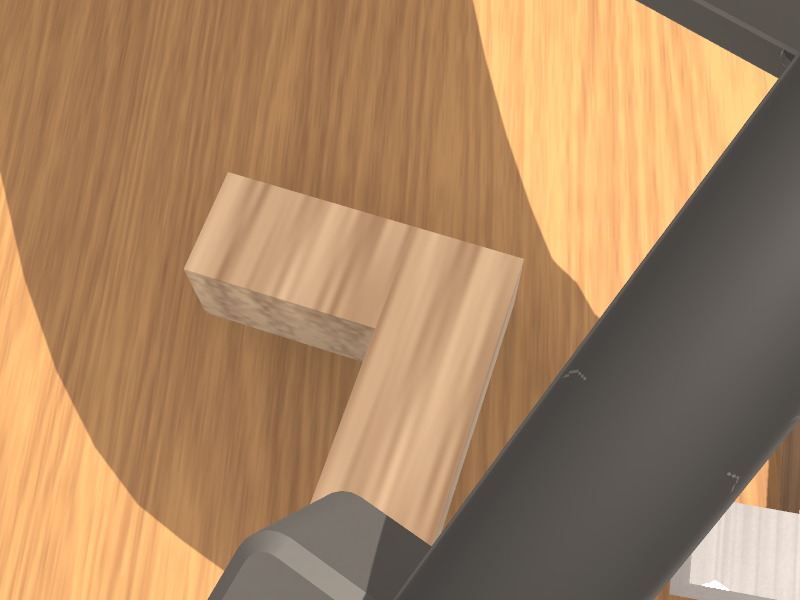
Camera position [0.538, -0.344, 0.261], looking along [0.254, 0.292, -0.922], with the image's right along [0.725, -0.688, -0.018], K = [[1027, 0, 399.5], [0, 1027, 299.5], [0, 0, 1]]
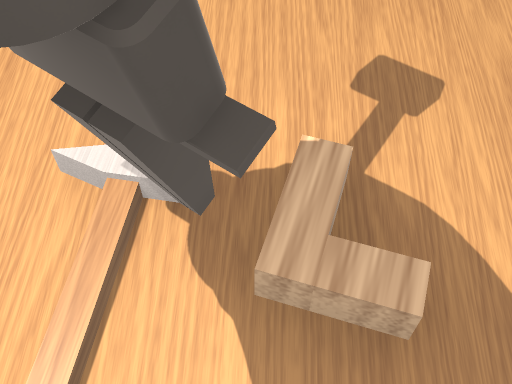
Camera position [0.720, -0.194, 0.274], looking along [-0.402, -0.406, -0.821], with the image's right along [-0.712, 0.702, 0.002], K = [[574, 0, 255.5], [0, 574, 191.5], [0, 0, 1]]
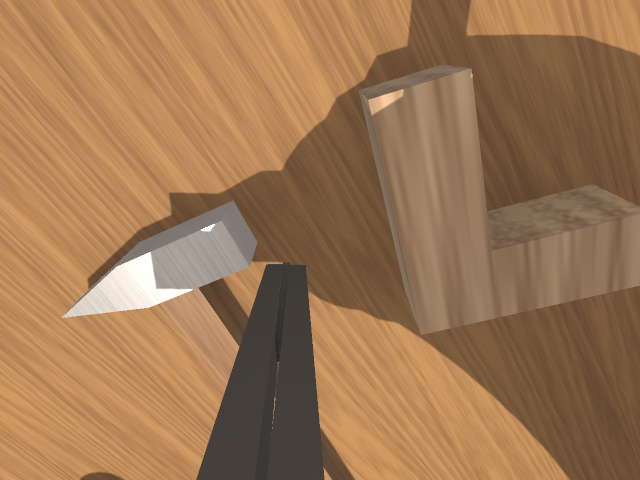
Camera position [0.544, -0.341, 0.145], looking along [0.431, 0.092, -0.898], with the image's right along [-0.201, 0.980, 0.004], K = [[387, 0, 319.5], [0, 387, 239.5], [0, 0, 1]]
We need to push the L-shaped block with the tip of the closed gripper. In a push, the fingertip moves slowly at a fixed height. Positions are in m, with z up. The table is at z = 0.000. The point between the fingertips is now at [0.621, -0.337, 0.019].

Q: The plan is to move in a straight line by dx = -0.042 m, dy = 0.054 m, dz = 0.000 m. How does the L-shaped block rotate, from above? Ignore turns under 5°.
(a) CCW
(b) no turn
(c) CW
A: c

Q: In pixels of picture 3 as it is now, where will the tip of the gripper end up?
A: [462, 197]

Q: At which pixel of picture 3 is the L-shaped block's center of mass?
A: [474, 222]

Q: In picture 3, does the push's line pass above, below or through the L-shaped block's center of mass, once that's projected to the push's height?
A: Above it

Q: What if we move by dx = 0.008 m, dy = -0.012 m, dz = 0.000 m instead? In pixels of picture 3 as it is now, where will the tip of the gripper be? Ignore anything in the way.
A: [252, 287]

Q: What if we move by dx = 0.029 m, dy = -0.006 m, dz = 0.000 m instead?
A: [259, 331]

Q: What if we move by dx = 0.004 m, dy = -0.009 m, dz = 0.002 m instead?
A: [261, 282]
